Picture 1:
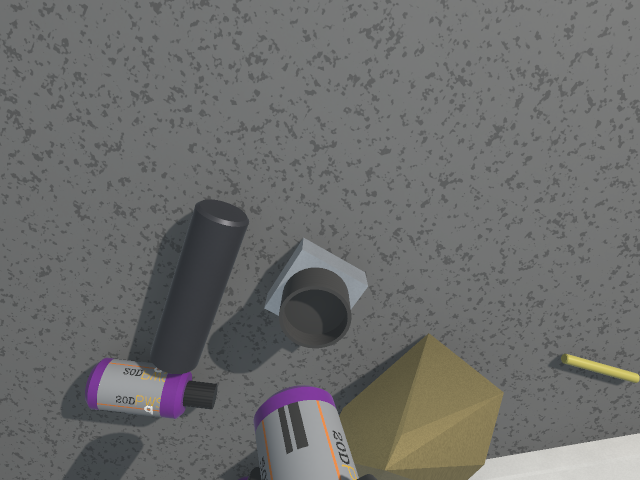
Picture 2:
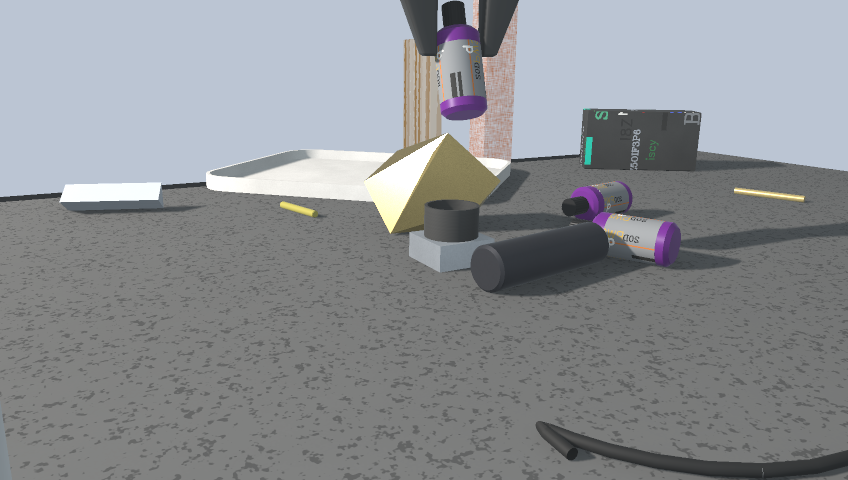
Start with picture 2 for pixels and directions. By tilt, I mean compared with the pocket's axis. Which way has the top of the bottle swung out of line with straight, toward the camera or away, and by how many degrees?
Away from the camera, 19°

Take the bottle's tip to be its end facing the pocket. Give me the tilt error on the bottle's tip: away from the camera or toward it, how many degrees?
Toward the camera, 19°

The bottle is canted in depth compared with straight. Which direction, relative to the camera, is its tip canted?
Toward the camera

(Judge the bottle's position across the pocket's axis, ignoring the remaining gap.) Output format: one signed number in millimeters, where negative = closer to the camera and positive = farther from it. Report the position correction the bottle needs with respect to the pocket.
2.1

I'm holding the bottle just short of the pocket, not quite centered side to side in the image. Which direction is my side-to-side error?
Rightward.

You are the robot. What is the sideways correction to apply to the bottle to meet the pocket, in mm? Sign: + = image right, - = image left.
-4.8 mm

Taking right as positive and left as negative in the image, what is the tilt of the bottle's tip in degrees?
7°
